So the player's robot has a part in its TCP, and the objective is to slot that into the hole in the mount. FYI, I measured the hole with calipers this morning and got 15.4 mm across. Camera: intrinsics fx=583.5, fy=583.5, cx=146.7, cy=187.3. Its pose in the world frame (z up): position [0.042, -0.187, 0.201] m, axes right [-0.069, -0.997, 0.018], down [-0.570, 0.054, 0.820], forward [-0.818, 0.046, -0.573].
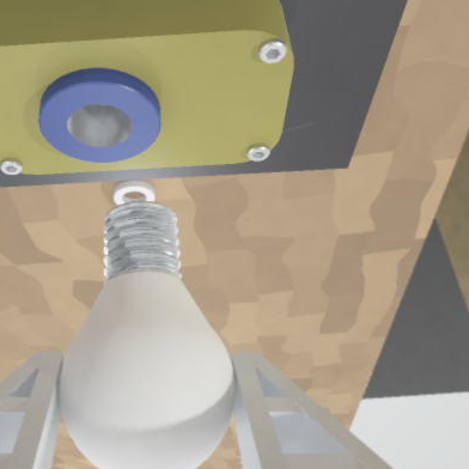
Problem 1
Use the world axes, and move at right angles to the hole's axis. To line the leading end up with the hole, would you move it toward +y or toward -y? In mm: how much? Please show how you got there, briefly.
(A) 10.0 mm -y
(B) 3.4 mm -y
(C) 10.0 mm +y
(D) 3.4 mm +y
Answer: Move to the right ≈ -8.7 mm, along [-0.12, -0.99, 0.00]
Move further from the camera ≈ 11.9 mm, along [-0.99, 0.12, 0.00]
y: -8.7 × -0.99 + 11.9 × 0.12 = 10.0 mm
Answer: C
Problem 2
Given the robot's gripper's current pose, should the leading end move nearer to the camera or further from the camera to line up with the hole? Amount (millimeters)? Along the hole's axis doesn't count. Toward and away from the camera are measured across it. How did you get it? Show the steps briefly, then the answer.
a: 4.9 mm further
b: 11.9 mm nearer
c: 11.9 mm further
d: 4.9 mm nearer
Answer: Leading end at [140, 217], hole at [100, 126]
Gap along the axis ≈ 32.6 mm
Pushed straight in, it lands at [138, 91]
Its miss has a component of 35.5 px nearer to the camera
Scale that way ≈ 2.98 px/mm
Offset = 35.5 / 2.98 = 11.9 mm
Answer: c
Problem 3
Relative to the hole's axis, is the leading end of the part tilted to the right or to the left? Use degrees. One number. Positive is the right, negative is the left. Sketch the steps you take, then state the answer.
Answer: Leading end at [140, 217]
30 mm back along its center line: [146, 380]
If it were straight, that would be at [142, 376]
The difference has a component of 4.9 px to the right
At about 6.2 px/mm, that's 4.9 / 6.2 = 0.8 mm
Its tail end leans asin(0.8 / 30) = 2° that way, so its leading end points to the left
Answer: -2
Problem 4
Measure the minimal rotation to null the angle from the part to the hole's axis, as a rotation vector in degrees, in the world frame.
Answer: [-1, 4, 0]
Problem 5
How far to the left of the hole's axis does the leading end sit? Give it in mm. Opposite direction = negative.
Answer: -8.7
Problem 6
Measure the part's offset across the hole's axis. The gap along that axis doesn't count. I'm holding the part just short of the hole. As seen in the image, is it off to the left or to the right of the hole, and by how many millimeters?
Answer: To the right, 8.7 mm
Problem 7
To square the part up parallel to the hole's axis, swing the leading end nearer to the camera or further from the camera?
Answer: Further
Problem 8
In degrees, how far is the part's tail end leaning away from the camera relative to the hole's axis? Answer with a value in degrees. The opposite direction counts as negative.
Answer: 4
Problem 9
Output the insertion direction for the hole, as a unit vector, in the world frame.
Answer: [0.00, 0.00, -1.00]
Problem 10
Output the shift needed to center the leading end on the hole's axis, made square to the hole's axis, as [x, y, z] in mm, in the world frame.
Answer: [-10.8, 10.1, 0.0]
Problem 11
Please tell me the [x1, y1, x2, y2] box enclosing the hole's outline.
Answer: [67, 104, 132, 147]
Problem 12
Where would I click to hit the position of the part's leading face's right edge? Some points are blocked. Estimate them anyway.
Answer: [175, 216]
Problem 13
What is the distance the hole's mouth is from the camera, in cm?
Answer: 13.9 cm
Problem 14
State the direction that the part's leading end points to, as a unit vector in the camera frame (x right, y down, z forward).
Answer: [-0.04, -0.86, 0.51]
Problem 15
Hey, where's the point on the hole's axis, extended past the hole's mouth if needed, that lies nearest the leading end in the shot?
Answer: [95, 247]
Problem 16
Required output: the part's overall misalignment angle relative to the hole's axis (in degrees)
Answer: 4
